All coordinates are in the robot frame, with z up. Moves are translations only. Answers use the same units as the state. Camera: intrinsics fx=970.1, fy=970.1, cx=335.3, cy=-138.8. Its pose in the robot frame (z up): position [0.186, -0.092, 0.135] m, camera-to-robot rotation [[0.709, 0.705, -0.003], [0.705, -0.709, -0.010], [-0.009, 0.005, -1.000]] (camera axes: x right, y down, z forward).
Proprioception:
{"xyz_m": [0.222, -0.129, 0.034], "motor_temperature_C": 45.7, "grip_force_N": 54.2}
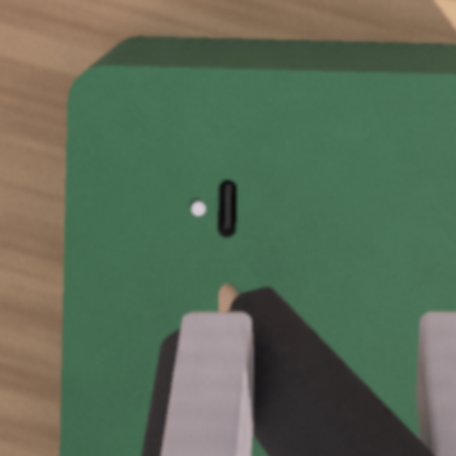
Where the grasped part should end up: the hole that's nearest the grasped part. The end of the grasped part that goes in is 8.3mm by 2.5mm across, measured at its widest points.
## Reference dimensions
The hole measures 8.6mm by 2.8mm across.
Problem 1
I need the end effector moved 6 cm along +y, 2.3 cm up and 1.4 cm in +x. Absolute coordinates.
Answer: [0.236, -0.069, 0.057]
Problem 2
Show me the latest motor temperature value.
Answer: 45.7 C
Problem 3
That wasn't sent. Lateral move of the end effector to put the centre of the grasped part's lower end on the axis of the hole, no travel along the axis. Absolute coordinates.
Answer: [0.218, -0.130, 0.034]
